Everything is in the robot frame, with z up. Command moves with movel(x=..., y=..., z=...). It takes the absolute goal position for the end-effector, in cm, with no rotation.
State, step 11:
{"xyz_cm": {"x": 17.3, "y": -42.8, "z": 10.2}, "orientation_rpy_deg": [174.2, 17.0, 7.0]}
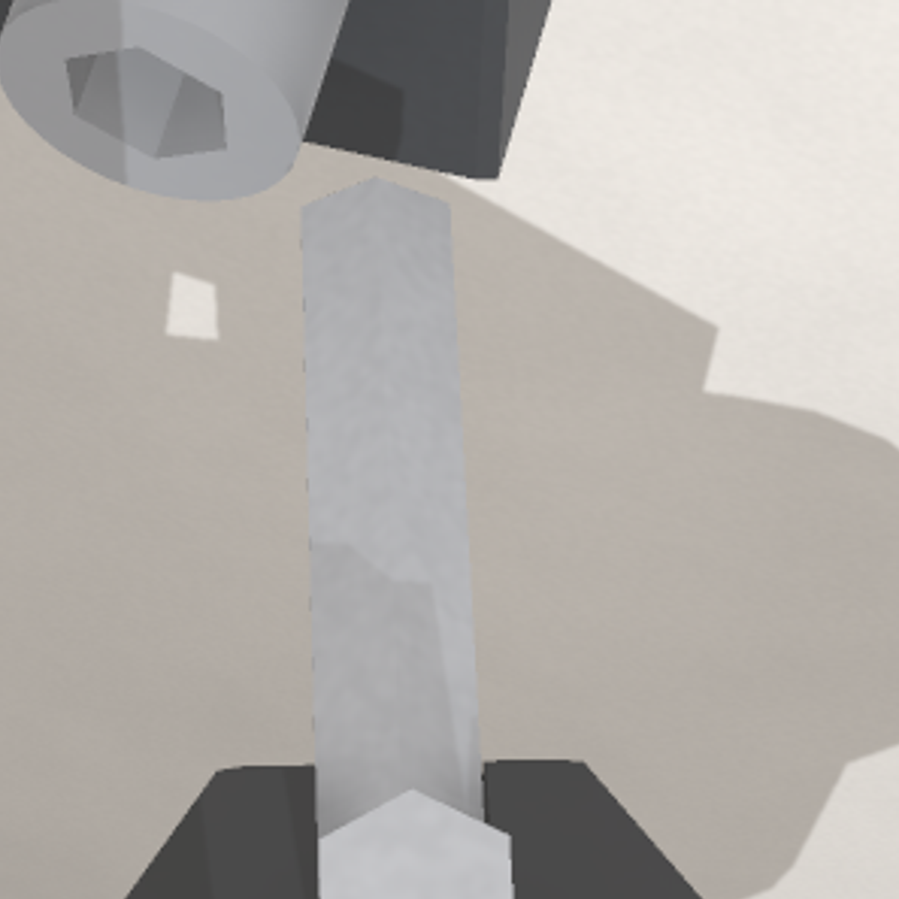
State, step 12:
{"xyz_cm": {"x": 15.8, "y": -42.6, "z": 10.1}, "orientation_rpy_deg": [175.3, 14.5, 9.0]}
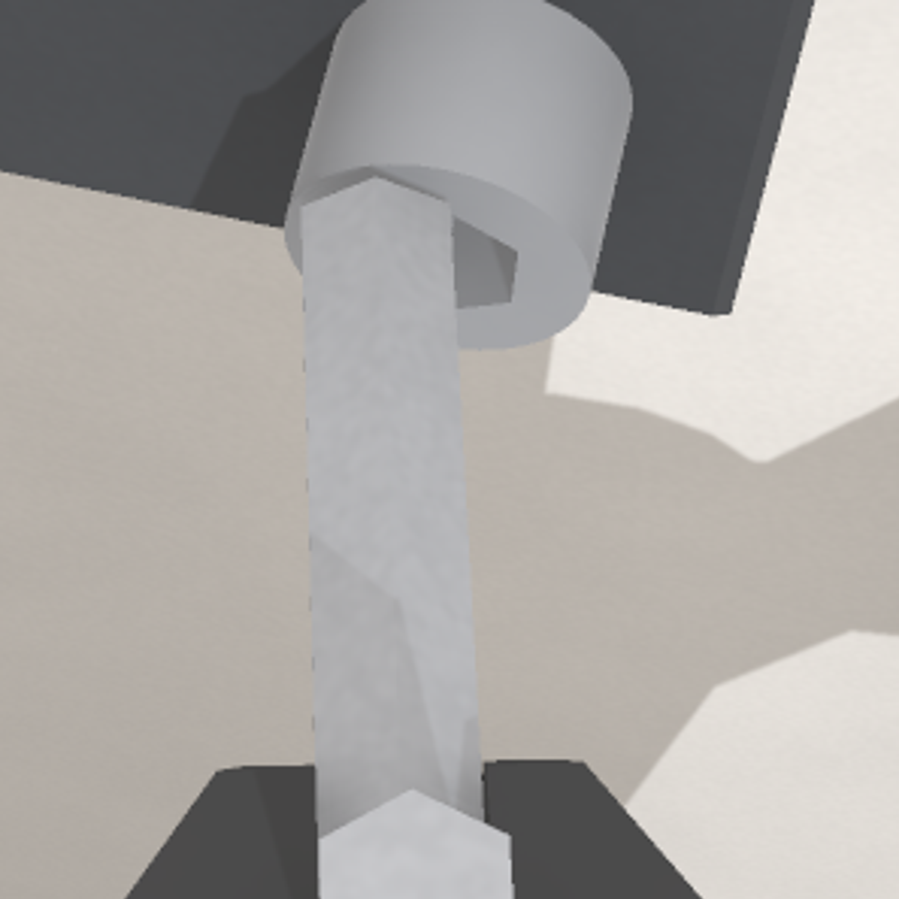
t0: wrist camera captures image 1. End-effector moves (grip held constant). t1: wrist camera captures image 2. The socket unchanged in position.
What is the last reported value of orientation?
[175.3, 14.5, 9.0]
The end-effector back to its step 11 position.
movel(x=17.3, y=-42.8, z=10.2)
